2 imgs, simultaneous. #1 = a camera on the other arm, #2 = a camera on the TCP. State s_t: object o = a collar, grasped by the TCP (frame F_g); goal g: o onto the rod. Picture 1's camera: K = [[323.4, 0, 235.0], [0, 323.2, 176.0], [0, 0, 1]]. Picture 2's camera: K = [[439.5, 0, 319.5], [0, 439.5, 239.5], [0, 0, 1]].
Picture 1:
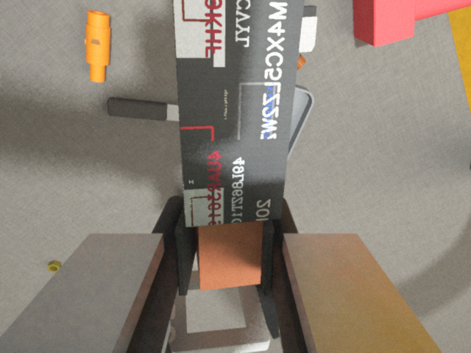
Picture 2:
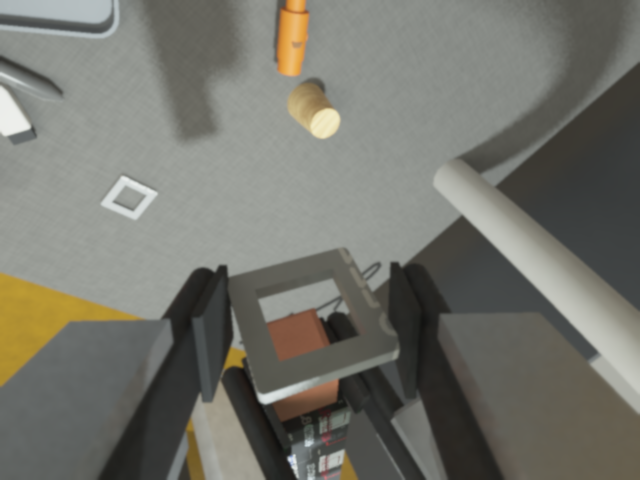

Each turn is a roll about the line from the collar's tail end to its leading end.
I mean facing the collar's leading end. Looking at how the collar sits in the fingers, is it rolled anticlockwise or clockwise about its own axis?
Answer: clockwise

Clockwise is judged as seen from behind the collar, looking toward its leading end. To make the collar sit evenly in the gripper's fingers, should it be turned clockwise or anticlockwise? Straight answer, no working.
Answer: clockwise
